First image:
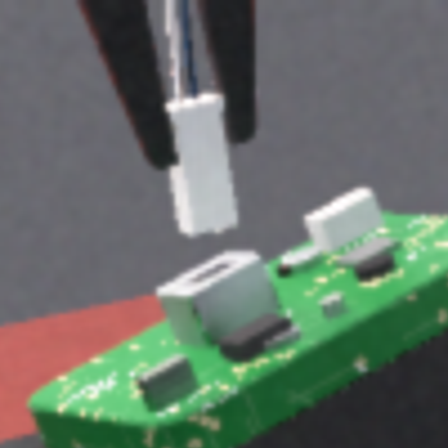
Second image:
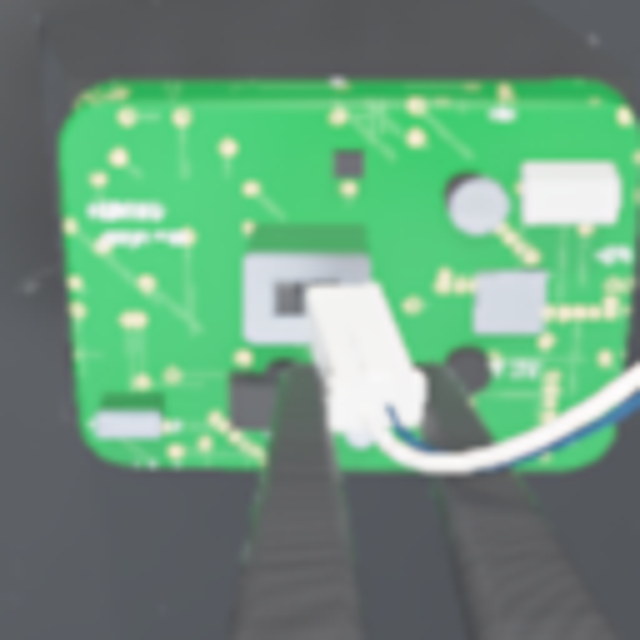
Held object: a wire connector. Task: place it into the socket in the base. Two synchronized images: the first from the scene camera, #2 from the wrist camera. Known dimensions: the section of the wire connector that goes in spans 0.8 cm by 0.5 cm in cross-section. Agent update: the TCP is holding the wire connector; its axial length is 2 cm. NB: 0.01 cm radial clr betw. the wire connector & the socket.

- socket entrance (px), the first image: (208, 273)
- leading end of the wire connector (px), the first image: (209, 229)
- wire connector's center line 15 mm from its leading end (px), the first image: (194, 135)
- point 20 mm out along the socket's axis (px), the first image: (161, 156)
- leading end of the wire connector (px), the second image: (340, 304)
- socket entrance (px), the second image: (306, 299)
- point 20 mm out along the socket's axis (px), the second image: (301, 384)
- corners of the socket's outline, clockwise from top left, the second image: (272, 279), (341, 280), (340, 318), (272, 317)
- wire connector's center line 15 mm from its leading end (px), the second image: (366, 378)
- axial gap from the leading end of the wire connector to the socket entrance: 5.6 mm
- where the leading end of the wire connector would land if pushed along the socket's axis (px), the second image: (340, 282)
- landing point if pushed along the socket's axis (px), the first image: (222, 261)
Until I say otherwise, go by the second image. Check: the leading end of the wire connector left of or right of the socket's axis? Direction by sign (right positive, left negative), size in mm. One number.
4.0
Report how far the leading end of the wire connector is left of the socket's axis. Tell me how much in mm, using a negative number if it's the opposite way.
-4.0
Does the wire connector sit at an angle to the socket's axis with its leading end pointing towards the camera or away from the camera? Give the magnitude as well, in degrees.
5° towards
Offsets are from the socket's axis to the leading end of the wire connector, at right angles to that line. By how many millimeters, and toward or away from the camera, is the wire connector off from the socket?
2.4 mm toward the camera.
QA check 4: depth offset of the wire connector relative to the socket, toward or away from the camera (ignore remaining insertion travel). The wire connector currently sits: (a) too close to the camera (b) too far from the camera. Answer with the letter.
a
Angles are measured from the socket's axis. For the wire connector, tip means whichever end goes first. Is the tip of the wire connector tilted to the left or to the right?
The tip is tilted to the left.
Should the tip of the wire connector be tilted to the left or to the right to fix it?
The tip should be tilted to the right.
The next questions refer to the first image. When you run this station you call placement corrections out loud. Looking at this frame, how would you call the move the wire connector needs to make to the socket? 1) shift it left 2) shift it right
1
